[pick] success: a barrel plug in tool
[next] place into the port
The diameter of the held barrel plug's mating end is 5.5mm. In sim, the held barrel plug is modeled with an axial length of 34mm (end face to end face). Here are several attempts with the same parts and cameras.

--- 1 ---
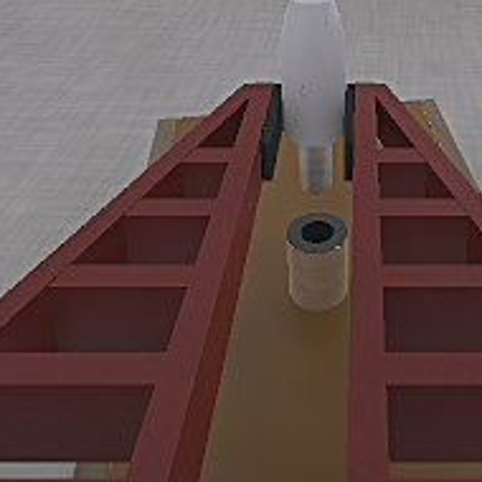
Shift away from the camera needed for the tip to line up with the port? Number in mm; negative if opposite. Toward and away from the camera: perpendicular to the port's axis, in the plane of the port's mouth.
0.0

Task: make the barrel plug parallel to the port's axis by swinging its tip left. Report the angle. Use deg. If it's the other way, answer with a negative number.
0.0

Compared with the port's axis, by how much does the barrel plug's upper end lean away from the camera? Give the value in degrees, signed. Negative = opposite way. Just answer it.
0.0

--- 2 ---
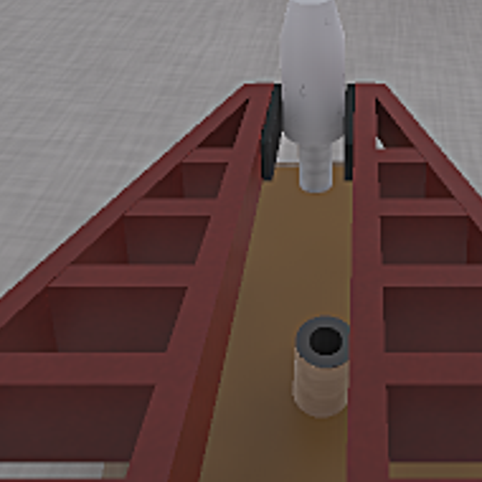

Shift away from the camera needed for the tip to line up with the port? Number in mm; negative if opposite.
-6.9

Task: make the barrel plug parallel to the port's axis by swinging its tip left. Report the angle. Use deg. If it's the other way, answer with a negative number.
4.7

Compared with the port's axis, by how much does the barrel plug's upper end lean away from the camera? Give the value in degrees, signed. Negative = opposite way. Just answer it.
3.4

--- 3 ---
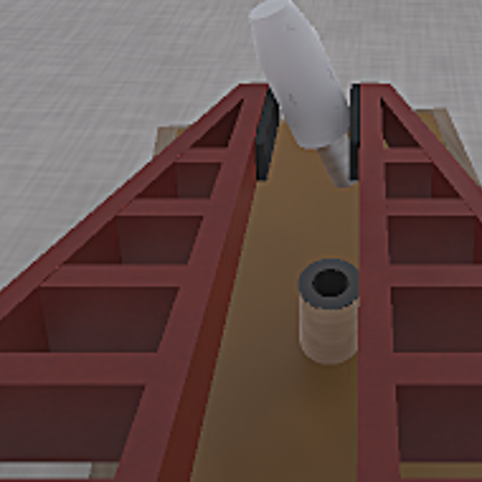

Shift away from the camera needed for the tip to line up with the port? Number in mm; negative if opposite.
-10.4

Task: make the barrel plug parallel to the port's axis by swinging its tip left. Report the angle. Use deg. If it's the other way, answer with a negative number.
21.4

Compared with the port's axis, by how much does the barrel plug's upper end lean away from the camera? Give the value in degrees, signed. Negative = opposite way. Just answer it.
1.2

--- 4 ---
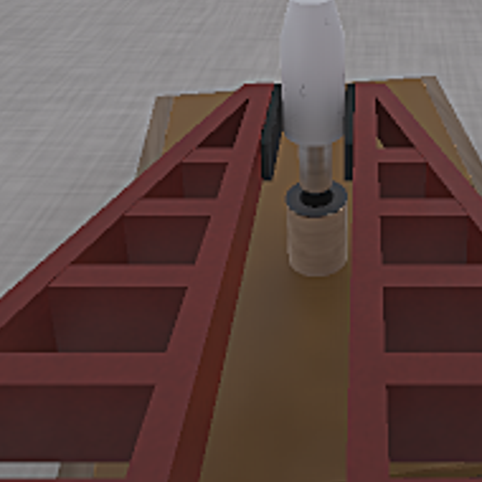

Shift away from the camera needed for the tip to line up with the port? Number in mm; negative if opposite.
0.0

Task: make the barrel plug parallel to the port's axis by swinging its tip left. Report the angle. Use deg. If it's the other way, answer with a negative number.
-0.3

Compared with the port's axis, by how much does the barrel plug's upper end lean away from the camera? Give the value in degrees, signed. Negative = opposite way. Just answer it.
-0.2

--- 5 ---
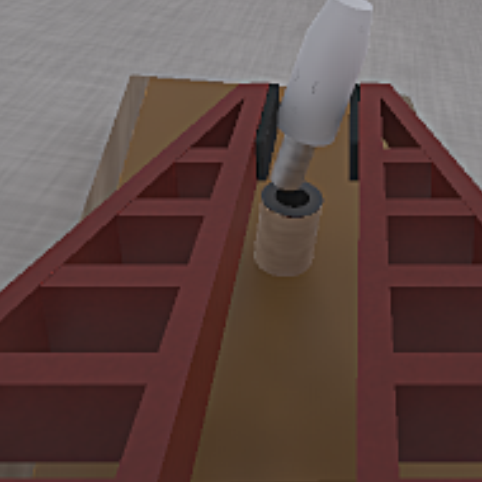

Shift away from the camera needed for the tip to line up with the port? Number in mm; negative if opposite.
1.1

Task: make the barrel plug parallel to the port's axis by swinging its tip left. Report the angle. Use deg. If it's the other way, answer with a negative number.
-10.5

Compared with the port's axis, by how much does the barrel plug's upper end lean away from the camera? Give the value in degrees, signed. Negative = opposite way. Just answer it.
1.5

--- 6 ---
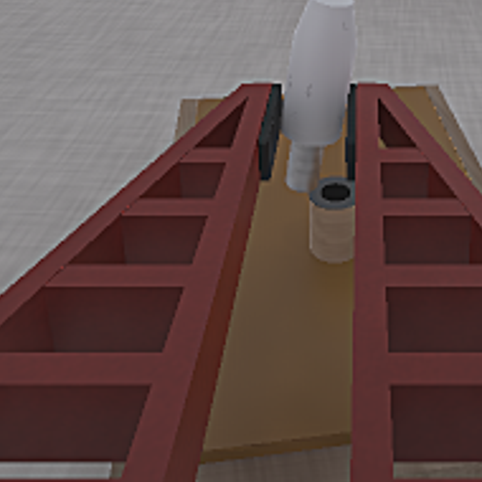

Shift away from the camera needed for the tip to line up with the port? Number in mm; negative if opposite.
14.0

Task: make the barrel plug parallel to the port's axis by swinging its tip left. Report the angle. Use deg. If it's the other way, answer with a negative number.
-8.9

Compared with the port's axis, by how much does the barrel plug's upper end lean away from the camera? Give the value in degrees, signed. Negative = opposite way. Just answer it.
-0.9

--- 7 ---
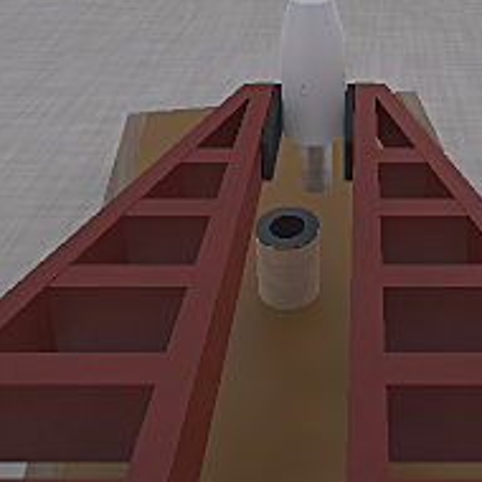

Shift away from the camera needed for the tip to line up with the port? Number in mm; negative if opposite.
-4.5

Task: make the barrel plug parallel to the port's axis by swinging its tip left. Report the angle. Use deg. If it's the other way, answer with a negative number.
0.0

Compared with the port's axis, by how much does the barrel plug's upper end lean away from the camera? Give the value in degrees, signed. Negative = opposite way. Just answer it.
0.0

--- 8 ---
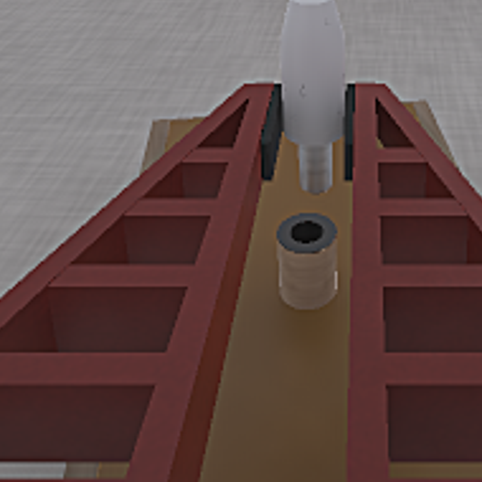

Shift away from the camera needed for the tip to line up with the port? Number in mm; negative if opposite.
1.7

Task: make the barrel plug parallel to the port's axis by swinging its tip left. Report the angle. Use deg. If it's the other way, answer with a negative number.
0.0

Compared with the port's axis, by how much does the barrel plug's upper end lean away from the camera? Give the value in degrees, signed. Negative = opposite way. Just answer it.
0.0
